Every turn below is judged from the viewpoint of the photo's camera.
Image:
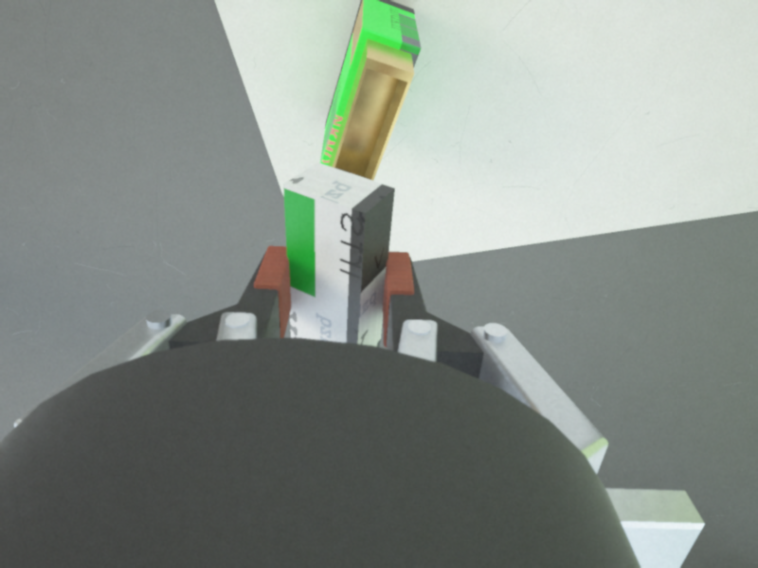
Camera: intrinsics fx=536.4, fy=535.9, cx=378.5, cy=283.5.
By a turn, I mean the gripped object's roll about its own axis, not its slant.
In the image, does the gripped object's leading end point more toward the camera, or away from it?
away
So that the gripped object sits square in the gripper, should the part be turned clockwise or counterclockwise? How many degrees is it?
counterclockwise, 1°
